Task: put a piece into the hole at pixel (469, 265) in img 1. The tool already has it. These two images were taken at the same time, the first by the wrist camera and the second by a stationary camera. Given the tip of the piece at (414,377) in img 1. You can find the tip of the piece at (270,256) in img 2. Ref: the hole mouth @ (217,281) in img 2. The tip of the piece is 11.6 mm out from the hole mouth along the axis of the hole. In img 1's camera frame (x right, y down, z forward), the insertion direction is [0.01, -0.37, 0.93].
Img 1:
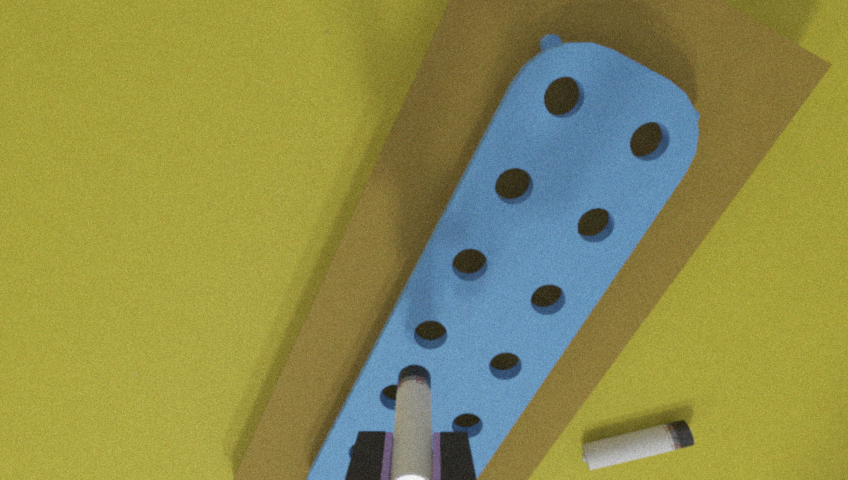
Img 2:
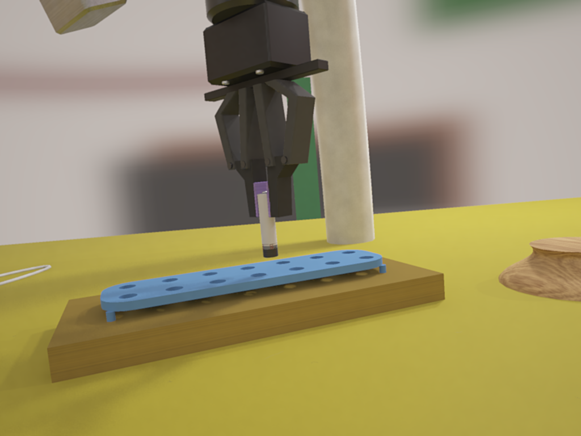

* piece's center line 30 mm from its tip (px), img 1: (412,447)
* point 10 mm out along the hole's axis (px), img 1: (472,279)
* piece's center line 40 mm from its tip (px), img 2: (265,199)
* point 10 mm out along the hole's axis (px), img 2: (216,266)
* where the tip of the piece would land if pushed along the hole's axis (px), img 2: (272,273)
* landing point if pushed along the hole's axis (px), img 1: (415,356)
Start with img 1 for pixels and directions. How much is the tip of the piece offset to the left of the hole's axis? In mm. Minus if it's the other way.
19.1
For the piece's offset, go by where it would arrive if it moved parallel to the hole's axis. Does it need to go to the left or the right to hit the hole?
right
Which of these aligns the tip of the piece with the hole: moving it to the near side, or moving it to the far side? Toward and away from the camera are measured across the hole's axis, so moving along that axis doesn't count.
near side
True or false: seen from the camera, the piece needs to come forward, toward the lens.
True
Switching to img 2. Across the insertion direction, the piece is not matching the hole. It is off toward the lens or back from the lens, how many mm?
Back from the lens, 8.2 mm.
